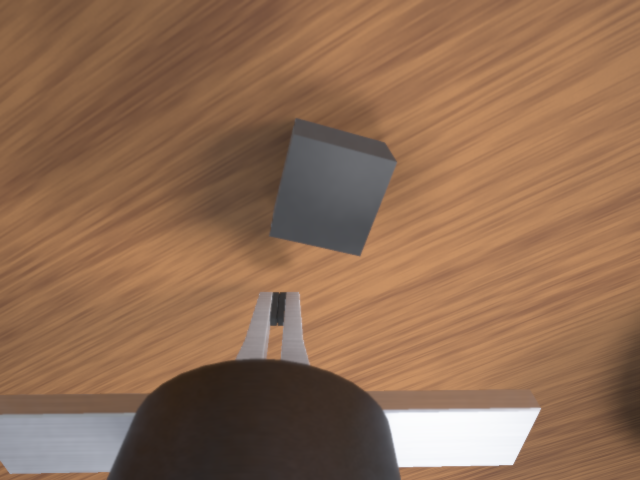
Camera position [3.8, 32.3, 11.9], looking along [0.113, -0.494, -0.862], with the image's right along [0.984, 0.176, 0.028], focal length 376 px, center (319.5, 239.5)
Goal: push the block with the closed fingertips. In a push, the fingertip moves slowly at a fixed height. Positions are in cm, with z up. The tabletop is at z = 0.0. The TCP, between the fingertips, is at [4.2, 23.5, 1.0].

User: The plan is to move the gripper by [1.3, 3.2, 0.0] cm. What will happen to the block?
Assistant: It slides, and turns counterclockwise by about 15° (seen from above).

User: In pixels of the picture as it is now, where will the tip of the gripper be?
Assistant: [331, 224]

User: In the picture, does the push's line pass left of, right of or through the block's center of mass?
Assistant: Right of it

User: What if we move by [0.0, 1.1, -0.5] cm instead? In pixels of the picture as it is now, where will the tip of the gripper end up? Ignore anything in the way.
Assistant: [284, 263]

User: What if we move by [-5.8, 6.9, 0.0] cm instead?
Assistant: [88, 58]
